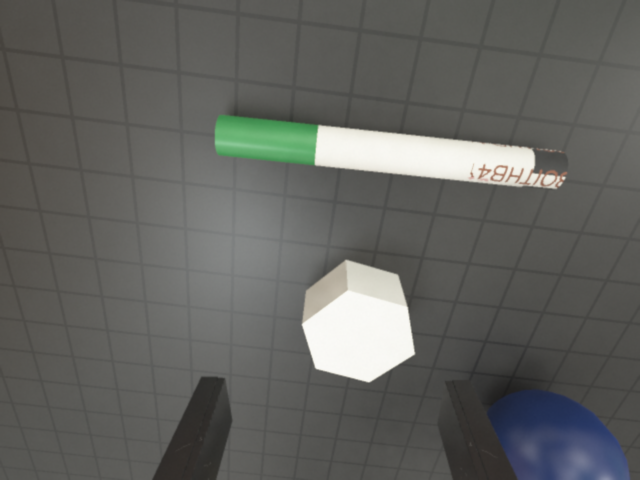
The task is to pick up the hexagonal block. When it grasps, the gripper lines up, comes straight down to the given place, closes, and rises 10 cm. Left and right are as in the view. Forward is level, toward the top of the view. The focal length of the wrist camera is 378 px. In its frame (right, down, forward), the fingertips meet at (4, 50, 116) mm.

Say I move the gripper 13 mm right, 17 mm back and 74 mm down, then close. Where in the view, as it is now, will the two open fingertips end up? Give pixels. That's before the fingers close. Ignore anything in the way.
(293, 302) and (423, 303)

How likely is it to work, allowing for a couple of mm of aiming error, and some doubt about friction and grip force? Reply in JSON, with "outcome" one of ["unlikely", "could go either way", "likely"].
{"outcome": "likely"}

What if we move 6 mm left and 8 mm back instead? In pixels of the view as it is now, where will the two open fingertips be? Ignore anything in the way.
(214, 416) and (418, 420)

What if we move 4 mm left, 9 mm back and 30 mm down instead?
(240, 352) and (406, 354)

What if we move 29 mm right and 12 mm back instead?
(323, 428) and (528, 432)

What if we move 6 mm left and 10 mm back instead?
(215, 420) and (417, 424)

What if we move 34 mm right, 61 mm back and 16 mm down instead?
(334, 472) and (492, 476)

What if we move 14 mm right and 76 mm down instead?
(296, 273) and (430, 273)

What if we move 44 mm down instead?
(255, 311) and (413, 312)
